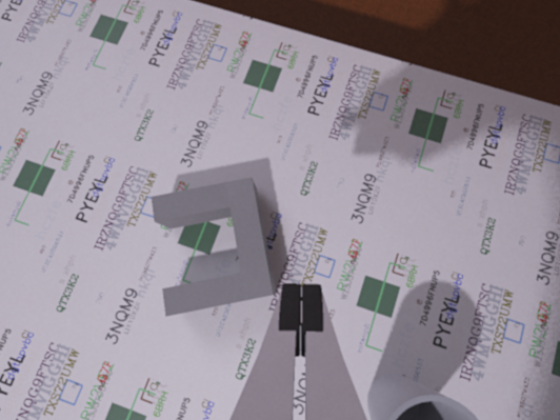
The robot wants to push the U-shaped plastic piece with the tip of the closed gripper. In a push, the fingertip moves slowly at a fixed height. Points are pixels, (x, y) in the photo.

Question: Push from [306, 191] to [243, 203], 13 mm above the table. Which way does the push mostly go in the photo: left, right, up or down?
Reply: left

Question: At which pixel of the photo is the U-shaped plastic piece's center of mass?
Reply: [224, 245]

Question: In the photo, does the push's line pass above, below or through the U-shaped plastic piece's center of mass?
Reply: Above it

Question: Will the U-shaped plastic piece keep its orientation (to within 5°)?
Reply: No.
